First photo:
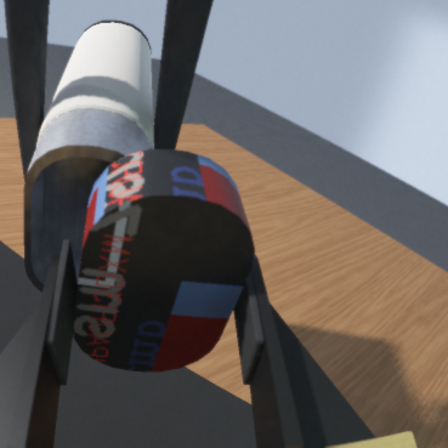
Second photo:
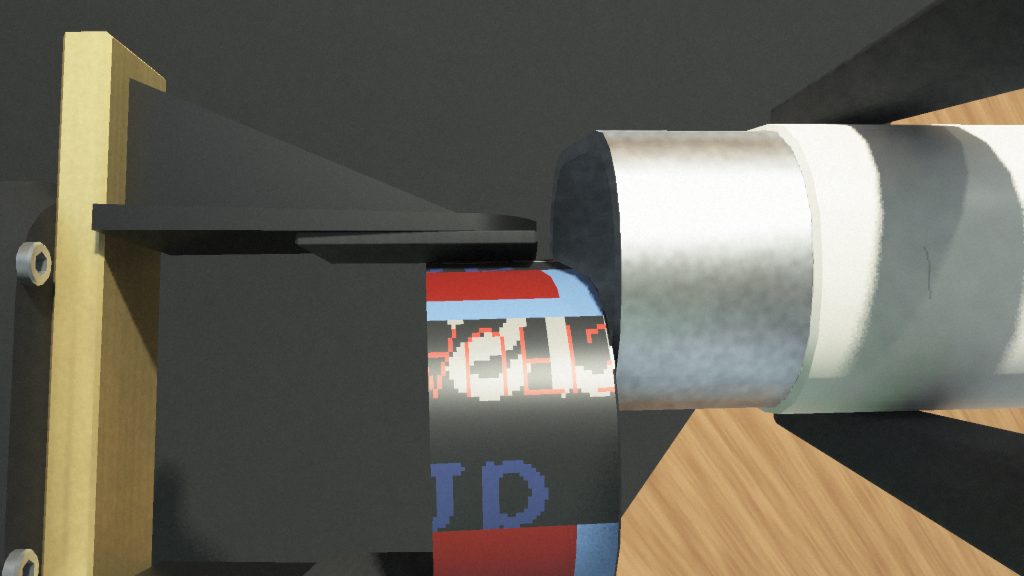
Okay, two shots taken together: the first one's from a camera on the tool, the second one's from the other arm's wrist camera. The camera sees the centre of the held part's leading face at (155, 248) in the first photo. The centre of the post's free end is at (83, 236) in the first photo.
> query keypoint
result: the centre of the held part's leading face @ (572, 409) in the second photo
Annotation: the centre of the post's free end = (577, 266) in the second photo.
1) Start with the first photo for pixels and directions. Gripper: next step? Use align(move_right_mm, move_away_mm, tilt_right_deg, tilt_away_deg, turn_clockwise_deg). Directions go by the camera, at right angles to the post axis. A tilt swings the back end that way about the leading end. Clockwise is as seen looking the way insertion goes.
align(-17.6, -1.9, -1, 0, -2)

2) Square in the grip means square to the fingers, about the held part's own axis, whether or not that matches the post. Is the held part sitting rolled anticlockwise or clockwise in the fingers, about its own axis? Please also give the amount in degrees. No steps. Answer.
clockwise, 11°
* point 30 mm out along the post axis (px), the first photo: (69, 332)
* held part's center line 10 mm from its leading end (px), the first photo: (156, 276)
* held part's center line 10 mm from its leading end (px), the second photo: (491, 412)
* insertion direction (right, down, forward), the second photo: [1.00, -0.01, 0.09]
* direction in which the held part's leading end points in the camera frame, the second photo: [1.00, -0.03, 0.09]
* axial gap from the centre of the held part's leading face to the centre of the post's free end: 1 mm
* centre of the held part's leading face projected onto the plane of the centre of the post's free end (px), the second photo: (576, 409)
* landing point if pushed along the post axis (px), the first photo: (154, 247)
